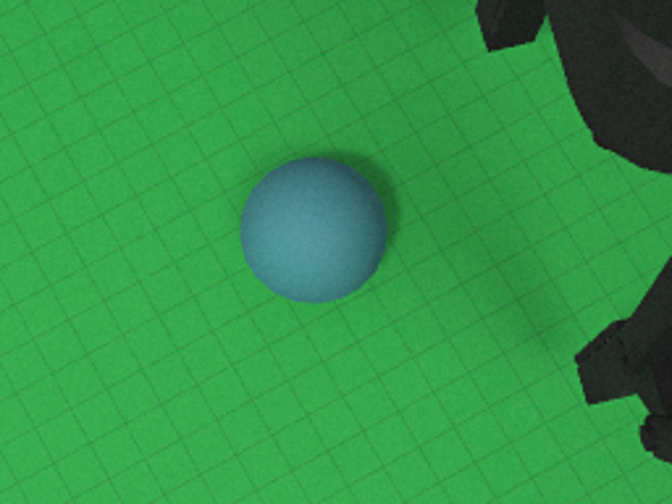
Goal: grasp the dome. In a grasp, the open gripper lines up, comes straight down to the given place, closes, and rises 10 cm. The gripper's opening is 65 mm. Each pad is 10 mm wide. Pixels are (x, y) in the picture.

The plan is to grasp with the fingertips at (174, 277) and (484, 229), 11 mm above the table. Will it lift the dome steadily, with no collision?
No
